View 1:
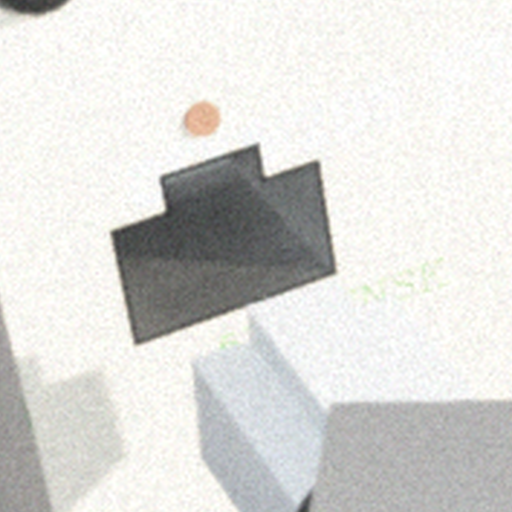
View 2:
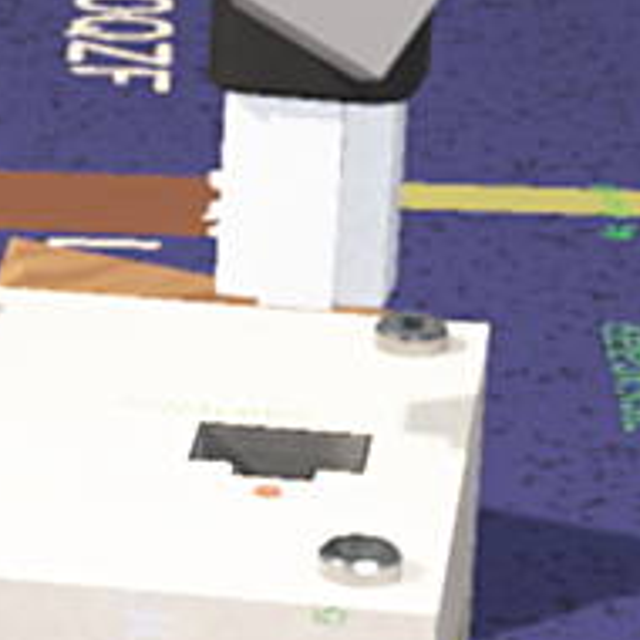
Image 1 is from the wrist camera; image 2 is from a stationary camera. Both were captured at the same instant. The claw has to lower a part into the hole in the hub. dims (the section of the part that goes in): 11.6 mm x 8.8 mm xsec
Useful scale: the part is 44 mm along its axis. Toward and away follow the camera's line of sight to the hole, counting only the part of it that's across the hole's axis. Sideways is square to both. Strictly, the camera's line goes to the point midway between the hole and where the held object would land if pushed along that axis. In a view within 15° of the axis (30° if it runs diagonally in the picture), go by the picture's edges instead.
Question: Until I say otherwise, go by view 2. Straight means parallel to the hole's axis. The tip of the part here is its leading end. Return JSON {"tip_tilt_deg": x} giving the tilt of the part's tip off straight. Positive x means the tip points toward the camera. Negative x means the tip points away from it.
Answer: {"tip_tilt_deg": 6}
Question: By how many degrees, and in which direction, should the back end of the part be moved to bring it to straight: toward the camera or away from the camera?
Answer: 6°, toward the camera
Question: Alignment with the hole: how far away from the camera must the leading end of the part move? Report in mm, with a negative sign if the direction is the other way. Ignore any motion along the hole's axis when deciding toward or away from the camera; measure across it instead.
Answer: -1.1
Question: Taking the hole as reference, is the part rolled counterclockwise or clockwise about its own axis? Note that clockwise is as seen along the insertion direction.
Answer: Clockwise
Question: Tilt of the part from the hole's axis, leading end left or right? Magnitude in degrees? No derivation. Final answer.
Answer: Left, 1°
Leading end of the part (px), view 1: (295, 374)
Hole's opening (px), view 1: (226, 252)
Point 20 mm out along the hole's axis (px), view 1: (381, 425)
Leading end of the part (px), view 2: (306, 291)
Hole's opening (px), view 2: (280, 447)
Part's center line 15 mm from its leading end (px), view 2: (318, 81)
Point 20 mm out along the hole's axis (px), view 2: (292, 180)
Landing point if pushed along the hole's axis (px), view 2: (299, 442)
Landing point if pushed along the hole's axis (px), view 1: (211, 278)
